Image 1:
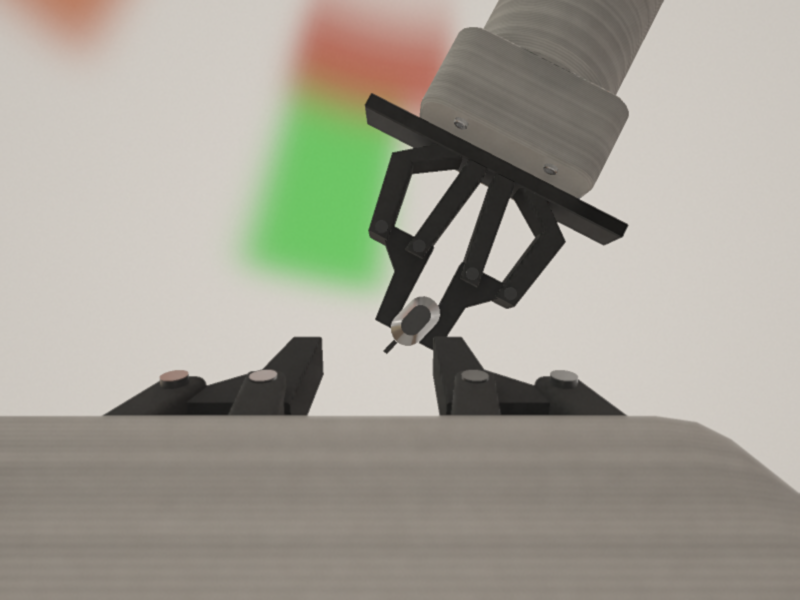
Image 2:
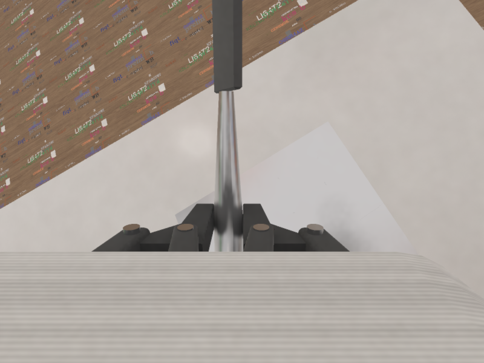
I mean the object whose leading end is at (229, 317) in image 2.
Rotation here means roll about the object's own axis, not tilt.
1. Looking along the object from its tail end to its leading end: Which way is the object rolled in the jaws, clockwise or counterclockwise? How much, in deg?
16 degrees counterclockwise
